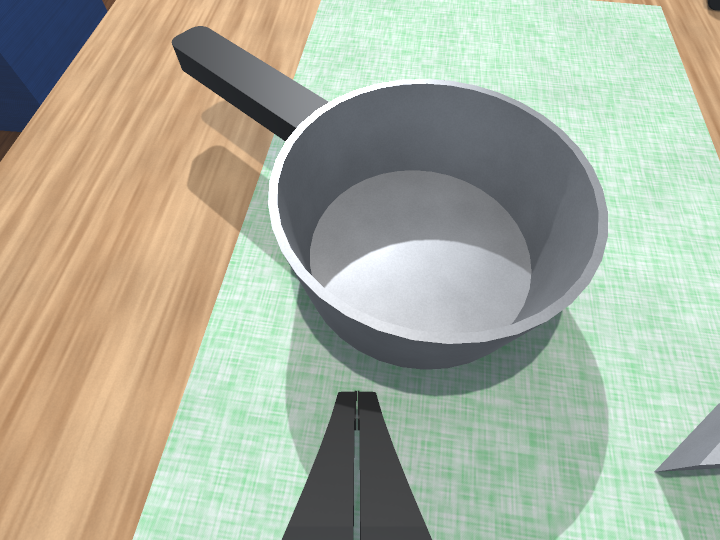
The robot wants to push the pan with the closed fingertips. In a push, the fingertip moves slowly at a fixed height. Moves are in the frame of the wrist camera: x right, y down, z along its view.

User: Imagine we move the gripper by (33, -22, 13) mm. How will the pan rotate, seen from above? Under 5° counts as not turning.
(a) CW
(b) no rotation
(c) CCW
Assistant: c

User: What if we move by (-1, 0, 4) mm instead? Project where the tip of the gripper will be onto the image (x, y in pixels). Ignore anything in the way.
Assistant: (354, 393)
